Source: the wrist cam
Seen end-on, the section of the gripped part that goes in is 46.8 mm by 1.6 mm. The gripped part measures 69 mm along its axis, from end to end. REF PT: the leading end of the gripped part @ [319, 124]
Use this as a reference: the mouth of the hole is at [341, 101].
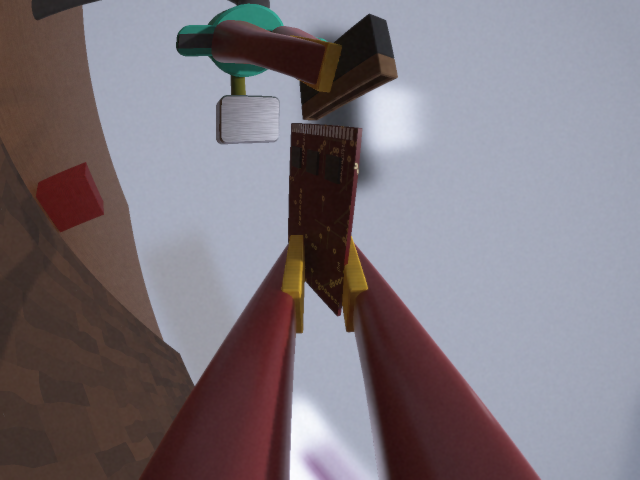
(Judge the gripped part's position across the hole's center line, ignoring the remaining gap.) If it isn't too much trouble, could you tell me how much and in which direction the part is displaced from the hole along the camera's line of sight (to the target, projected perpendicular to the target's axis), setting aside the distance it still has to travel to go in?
3.0 mm toward the camera
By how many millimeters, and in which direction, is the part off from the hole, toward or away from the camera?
3.0 mm toward the camera
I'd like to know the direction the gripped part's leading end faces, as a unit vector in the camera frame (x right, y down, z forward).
[0.06, -0.90, -0.43]
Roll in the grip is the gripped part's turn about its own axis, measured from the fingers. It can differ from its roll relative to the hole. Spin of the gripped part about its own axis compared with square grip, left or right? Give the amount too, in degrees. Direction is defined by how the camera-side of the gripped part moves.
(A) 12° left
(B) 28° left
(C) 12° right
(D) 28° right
D
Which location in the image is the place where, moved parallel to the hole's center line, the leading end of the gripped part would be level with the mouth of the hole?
[317, 100]
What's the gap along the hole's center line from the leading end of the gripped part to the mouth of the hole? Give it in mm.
9.3 mm
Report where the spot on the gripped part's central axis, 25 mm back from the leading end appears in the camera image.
[315, 190]
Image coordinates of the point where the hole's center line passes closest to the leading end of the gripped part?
[344, 124]
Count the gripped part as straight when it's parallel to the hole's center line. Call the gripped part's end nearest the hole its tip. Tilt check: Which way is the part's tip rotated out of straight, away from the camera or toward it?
The tip is rotated 15° toward the camera.
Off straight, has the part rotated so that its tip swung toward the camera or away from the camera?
Toward the camera
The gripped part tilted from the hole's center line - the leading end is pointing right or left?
Right
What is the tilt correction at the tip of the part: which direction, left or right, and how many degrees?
Left, 10°
